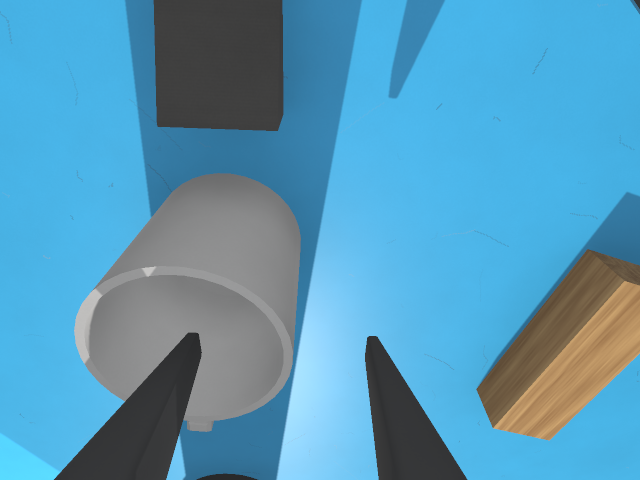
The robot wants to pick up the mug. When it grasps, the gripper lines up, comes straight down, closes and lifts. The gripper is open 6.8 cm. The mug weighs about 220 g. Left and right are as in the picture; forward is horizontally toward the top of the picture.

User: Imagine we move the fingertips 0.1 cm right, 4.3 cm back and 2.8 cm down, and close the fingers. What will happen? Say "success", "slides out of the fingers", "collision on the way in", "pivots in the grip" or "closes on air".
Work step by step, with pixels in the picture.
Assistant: Open fingertips: (229, 363) and (358, 365)
Their height above the table: 4.8 cm
Way in: a finger hits the mug at (204, 420).
Answer: collision on the way in

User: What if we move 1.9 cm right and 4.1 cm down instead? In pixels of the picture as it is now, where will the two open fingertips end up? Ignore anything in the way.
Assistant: (258, 282) and (393, 285)

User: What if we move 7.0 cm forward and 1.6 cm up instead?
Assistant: (146, 203) and (387, 210)
